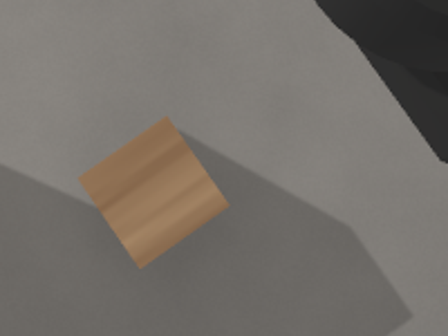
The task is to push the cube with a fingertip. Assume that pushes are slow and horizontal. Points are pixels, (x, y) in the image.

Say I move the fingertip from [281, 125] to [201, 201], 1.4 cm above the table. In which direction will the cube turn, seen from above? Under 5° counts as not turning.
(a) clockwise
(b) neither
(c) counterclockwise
a
